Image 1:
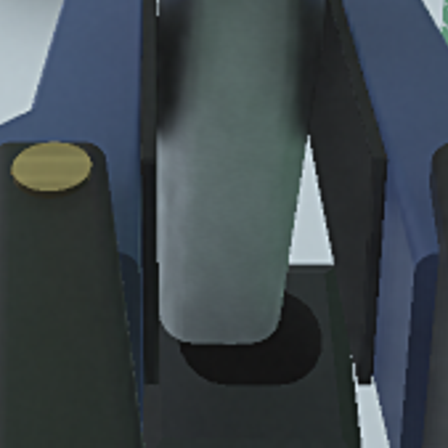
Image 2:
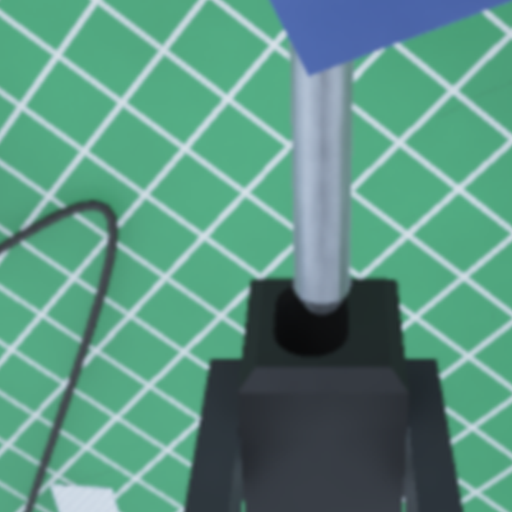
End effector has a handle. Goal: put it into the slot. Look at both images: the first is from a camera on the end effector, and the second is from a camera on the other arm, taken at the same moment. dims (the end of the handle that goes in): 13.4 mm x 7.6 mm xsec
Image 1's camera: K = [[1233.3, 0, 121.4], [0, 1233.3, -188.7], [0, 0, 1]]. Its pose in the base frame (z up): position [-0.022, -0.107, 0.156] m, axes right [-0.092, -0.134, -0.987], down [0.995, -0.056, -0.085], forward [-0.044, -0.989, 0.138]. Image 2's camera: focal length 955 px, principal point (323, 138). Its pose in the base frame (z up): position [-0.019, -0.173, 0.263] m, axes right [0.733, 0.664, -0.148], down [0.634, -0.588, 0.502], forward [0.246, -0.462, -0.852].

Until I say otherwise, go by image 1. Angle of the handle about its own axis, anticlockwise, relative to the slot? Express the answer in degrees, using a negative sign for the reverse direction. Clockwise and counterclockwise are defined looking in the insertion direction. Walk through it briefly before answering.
Across its leading end, its midline runs from (183, 323) to (253, 323)
Matched to the slot, that would run from (183, 323) to (253, 323)
So it's rolled about 0°
Answer: 0
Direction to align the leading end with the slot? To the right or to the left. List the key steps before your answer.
Leading end at (218, 323), slot at (249, 336)
Gap along the axis ≈ 7.6 mm
Pushed straight in, it lands at (216, 350)
Its miss has a component of 32.2 px to the left
Scale that way ≈ 8.62 px/mm
Offset = 32.2 / 8.62 = 3.7 mm
Answer: right
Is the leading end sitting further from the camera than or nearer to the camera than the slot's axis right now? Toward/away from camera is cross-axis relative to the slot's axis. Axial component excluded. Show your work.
Image 1: leading end at (218, 323), slot at (249, 336)
Image 2: leading end at (322, 294), slot at (311, 317)
Let g be the gap along the axis, d the offset away from image 1's camera, and s the offset to the right in image 1
s ≈ -3.7 mm
In image 1 it looks 0.7 mm out along the axis: 0.38 g + 0.92 d + 0.03 s = 0.7
In image 2 it looks 3.1 mm out along the axis: 0.76 g + 0.11 d + 0.64 s = 3.1
Solving: g = 7.5 mm, d = -2.2 mm
Answer: nearer
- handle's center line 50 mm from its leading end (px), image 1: (236, 74)
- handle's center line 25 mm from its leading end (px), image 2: (322, 140)
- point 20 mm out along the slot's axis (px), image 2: (310, 205)
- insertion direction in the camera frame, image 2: [0.00, 0.87, 0.50]
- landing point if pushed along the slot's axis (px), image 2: (322, 336)
